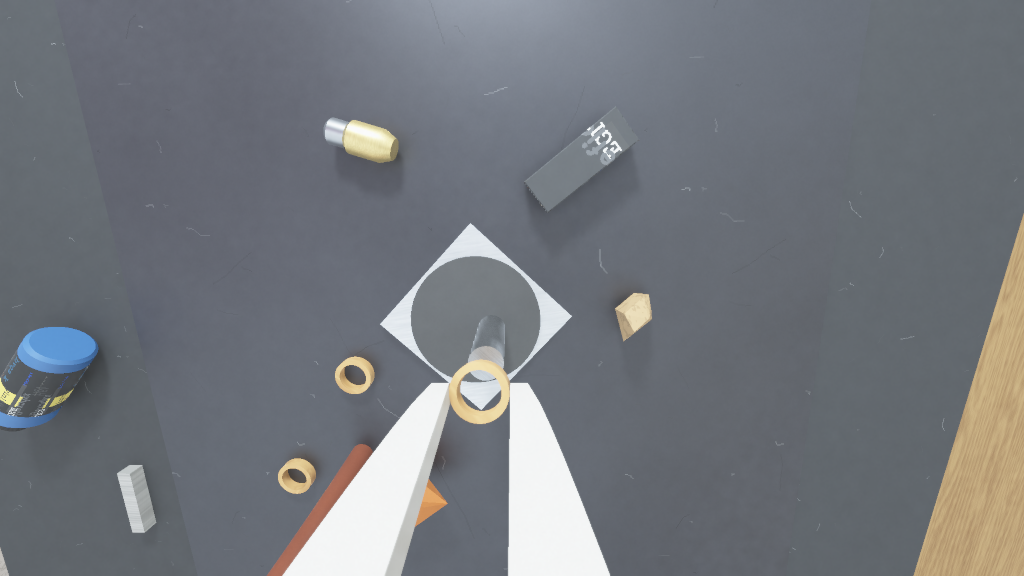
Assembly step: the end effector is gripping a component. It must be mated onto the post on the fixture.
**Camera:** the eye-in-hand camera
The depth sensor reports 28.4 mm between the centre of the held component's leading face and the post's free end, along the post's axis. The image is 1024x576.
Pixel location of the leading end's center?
(481, 389)

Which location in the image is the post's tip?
(485, 363)

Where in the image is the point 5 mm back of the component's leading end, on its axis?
(479, 391)

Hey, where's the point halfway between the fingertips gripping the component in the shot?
(480, 391)

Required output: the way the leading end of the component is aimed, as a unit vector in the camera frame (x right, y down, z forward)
[0.08, 0.03, 1.00]

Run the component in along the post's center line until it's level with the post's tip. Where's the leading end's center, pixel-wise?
(485, 363)

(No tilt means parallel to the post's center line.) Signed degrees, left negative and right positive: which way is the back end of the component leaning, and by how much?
-7°

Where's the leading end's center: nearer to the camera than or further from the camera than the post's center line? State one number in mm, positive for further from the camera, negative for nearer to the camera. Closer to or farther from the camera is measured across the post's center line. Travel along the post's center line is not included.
0

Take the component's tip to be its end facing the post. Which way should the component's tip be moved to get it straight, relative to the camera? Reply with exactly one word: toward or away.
toward

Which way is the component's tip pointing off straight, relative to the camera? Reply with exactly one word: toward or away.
away

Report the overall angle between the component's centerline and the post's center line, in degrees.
13°
